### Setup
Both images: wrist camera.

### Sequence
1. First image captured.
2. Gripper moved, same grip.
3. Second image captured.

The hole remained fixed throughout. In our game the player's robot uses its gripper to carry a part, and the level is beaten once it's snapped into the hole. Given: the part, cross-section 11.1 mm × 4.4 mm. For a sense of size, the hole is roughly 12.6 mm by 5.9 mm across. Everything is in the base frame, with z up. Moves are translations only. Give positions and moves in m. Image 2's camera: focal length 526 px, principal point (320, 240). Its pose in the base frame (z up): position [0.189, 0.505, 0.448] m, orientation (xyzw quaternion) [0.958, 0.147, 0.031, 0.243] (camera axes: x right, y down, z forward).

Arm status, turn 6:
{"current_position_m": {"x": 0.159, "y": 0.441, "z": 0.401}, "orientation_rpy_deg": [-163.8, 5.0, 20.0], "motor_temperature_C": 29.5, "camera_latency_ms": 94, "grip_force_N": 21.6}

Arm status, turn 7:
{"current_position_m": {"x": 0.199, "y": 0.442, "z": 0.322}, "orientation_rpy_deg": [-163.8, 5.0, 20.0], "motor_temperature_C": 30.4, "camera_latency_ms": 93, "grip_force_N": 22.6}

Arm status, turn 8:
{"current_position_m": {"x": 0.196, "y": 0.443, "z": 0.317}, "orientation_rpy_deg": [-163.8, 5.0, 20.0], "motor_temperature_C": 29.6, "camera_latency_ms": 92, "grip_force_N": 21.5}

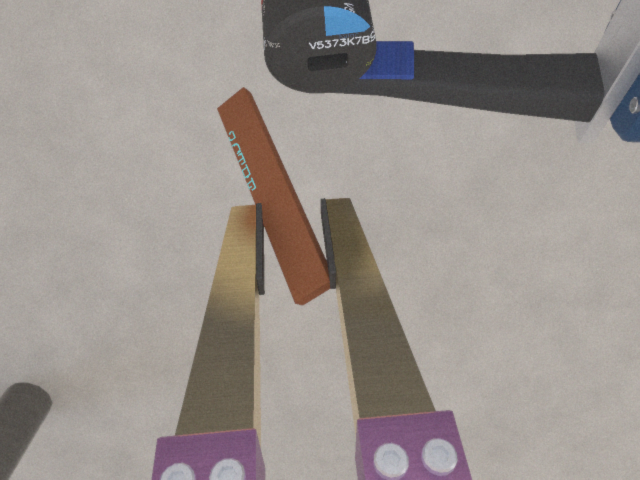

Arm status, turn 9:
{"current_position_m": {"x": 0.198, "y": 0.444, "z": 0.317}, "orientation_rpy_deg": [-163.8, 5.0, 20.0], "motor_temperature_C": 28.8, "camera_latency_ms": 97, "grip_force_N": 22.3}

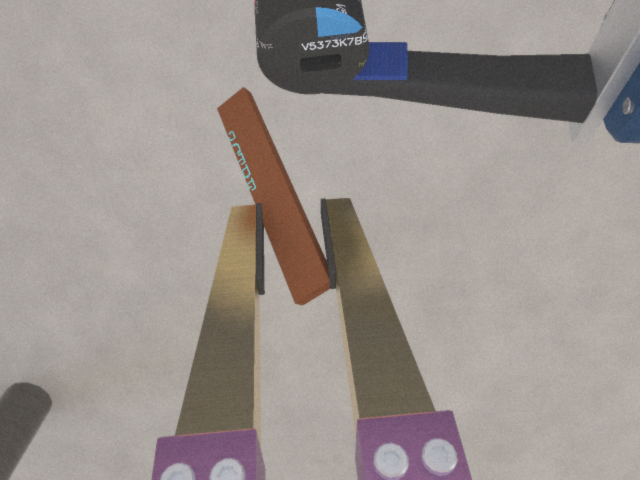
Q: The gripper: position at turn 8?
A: {"x": 0.196, "y": 0.443, "z": 0.317}

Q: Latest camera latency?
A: 97 ms

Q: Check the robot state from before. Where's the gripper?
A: {"x": 0.198, "y": 0.444, "z": 0.317}

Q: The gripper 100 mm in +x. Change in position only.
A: {"x": 0.100, "y": 0.000, "z": 0.000}
